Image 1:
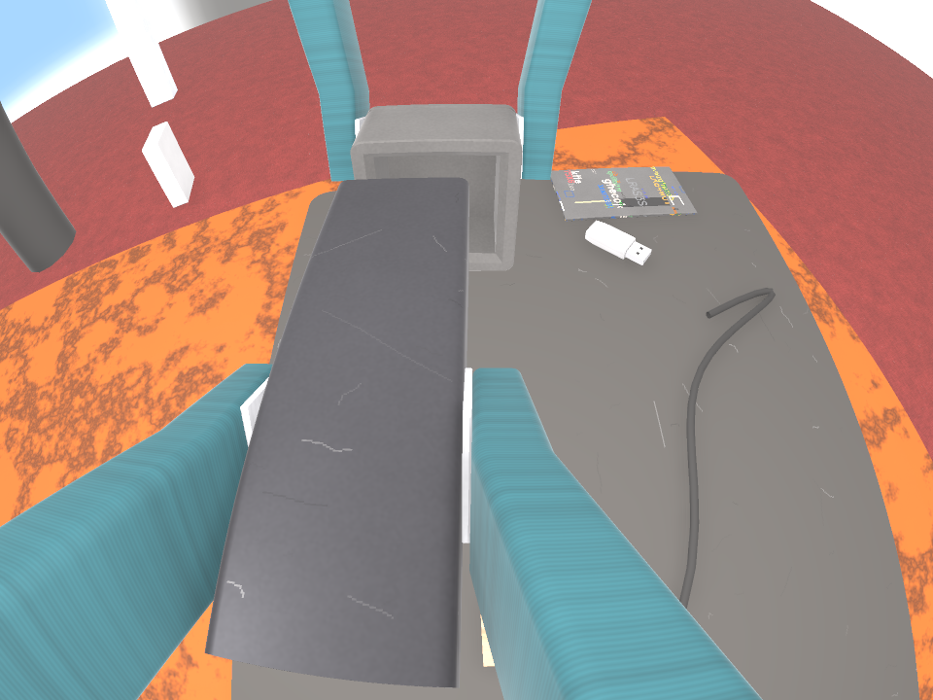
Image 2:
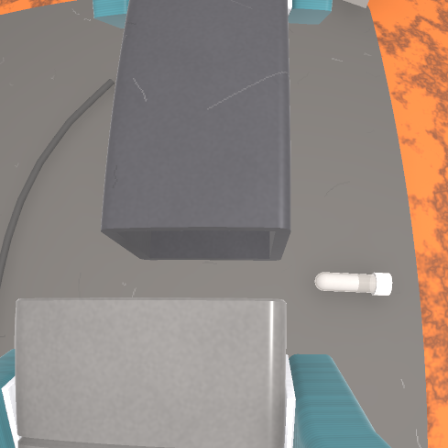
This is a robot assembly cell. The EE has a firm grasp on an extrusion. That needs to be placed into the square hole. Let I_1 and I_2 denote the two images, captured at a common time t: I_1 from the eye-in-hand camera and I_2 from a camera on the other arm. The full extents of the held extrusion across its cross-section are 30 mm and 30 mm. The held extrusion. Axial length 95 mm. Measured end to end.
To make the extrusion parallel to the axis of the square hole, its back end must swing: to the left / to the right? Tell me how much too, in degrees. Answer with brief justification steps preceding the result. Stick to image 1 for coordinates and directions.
Tip at (407, 231)
50 mm back along its center line: (378, 406)
If it were straight, that would be at (379, 406)
The difference has a component of 1.2 px to the left
At about 5.74 px/mm, that's 1.2 / 5.74 = 0.2 mm
Its back end leans asin(0.2 / 50) = 0° that way
=> 0°
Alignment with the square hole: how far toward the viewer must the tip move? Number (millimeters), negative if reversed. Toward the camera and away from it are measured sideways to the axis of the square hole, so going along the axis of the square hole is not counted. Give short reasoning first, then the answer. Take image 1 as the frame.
Image 1: tip at (407, 231), square hole at (437, 211)
Image 2: tip at (202, 246), square hole at (165, 306)
Let g be the gap along the axis, d the offset away from image 1's camera, and s the offset to the right in image 1
s ≈ -7.0 mm
In image 1 it looks 5.5 mm out along the axis: 0.56 g + 0.83 d + 0.04 s = 5.5
In image 2 it looks 11.1 mm out along the axis: 1.0 g - 0.06 d - 0.02 s = 11.1
Solving: g = 10.9 mm, d = -0.4 mm
=> -0.4
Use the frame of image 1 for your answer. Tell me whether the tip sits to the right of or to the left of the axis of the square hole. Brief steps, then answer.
Tip at (407, 231), square hole at (437, 211)
Gap along the axis ≈ 11.0 mm
Pushed straight in, it lands at (411, 206)
Its miss has a component of 26.8 px to the left
Scale that way ≈ 3.84 px/mm
Offset = 26.8 / 3.84 = 7.0 mm
=> left
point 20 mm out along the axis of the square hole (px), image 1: (432, 260)
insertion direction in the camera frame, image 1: [0.01, -0.77, 0.64]
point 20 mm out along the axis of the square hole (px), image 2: (169, 202)
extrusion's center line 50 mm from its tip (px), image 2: (213, 23)
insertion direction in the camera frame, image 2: [-0.01, 1.00, -0.01]
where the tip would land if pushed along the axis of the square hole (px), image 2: (201, 306)
